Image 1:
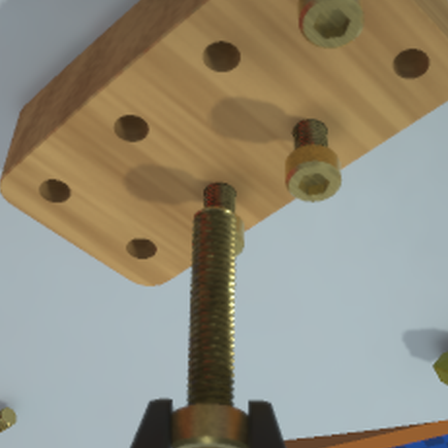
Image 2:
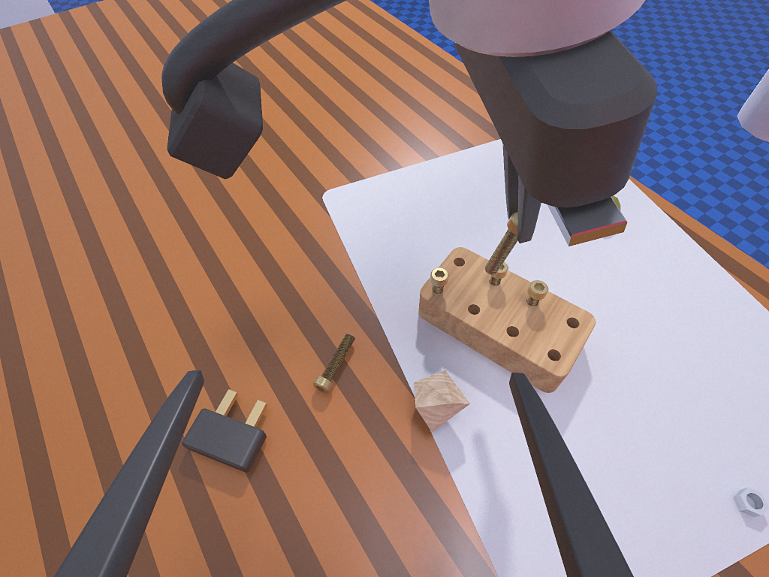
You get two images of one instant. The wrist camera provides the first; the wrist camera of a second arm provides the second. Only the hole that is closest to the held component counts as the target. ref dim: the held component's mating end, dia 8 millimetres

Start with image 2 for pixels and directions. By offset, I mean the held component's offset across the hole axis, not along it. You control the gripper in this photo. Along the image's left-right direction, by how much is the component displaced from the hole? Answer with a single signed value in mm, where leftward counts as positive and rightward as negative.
-3.2 mm
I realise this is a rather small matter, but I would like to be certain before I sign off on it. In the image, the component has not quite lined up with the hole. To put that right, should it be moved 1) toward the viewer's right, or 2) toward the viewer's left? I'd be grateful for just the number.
2
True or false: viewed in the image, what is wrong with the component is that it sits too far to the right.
True
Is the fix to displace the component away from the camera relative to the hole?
No
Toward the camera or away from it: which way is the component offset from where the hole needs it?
Away
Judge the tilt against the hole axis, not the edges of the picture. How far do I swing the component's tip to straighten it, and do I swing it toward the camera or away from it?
7°, away from the camera
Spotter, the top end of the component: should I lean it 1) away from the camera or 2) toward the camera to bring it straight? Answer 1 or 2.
2
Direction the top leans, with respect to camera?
Away from the camera.
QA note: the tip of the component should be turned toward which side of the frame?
Right
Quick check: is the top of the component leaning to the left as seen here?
No.
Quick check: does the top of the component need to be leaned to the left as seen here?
Yes.
